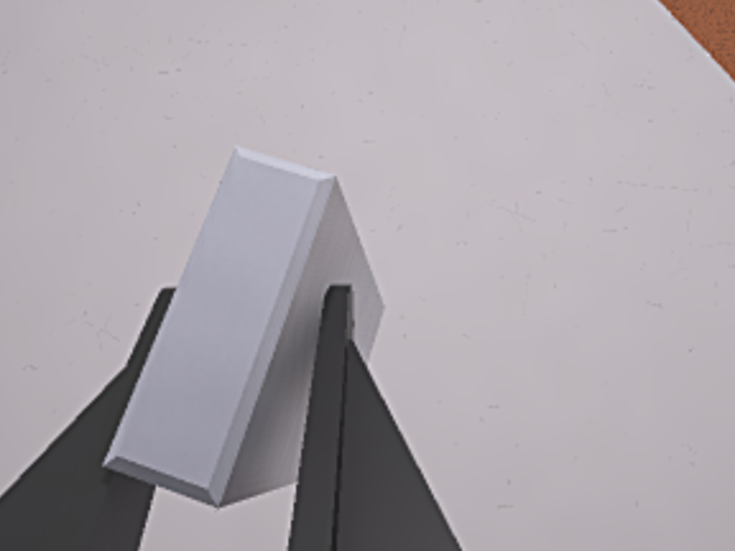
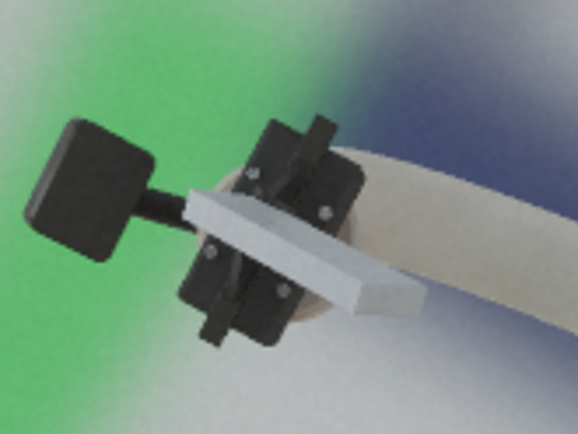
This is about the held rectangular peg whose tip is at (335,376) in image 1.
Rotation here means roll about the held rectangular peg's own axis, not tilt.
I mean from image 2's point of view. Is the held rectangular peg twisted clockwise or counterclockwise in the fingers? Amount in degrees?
Counterclockwise, 18.1 degrees

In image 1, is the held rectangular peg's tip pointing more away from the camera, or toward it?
Away

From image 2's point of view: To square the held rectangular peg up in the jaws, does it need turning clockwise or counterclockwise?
Clockwise

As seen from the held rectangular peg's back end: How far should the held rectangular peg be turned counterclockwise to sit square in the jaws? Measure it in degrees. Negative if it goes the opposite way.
18.1
